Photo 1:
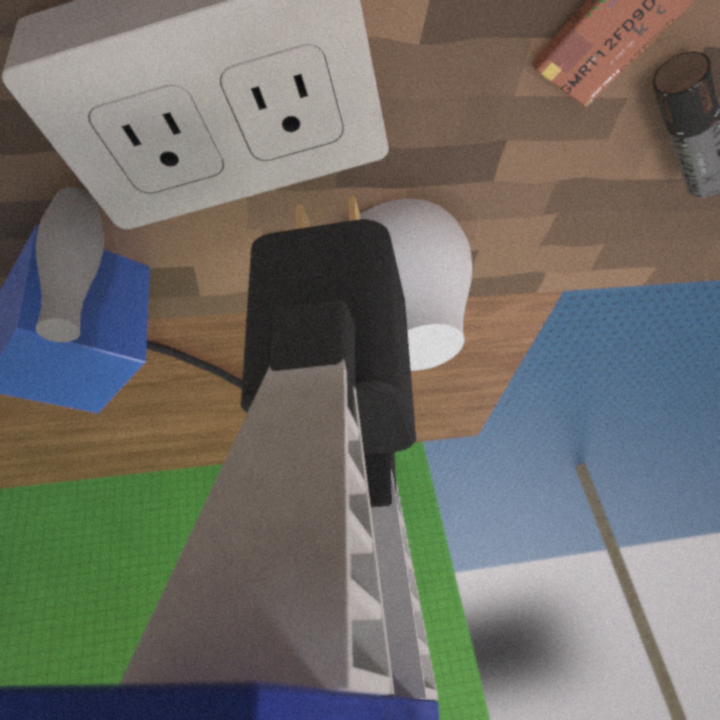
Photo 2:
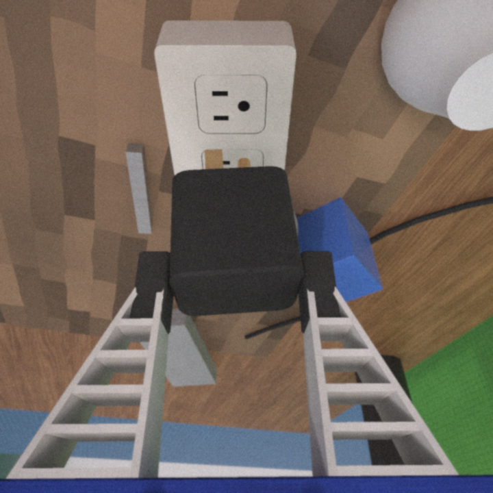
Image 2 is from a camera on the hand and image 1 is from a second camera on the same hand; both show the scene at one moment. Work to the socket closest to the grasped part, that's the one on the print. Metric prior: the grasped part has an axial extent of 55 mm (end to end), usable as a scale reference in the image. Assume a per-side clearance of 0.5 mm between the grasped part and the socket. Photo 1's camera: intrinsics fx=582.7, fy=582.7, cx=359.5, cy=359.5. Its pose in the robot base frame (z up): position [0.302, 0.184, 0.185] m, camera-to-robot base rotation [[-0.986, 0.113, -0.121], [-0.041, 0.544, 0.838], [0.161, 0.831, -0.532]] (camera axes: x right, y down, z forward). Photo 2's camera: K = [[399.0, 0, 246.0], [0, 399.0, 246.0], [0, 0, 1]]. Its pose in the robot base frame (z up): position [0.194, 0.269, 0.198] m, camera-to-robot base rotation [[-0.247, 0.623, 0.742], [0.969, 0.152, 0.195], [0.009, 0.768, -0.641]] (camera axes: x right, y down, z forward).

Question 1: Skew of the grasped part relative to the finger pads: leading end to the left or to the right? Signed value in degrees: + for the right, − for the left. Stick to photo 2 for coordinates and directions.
-4

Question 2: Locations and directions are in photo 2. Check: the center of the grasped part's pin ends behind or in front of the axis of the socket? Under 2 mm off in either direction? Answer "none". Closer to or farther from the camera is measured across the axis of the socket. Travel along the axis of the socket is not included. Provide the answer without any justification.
in front

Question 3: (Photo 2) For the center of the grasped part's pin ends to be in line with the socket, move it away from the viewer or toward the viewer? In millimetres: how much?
away, 8 mm

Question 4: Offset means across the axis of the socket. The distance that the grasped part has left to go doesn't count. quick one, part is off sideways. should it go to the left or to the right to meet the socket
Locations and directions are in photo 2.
to the right

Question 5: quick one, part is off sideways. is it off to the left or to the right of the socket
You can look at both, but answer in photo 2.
to the left

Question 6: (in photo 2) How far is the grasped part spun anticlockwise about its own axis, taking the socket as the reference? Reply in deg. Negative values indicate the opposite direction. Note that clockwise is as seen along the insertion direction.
0

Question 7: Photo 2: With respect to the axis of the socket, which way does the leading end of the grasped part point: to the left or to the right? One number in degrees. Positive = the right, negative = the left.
-4

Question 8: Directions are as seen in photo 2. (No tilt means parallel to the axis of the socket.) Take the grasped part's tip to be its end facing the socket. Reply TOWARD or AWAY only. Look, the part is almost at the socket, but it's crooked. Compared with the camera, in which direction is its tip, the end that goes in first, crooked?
TOWARD
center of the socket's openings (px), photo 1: x=285, y=107
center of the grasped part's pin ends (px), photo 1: x=333, y=222
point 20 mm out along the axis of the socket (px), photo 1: x=291, y=150
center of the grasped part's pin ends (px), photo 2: x=228, y=161
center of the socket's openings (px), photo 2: x=231, y=106
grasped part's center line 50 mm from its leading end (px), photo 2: x=236, y=281
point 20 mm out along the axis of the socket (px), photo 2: x=230, y=130
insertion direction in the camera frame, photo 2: [-0.01, -0.77, 0.64]
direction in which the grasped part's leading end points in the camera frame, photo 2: [-0.08, -0.85, 0.52]
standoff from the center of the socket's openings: 51 mm
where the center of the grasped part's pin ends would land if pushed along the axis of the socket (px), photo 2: x=230, y=91
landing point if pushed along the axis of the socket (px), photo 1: x=309, y=99

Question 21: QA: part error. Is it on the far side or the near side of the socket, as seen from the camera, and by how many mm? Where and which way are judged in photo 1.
Near side, 1 mm
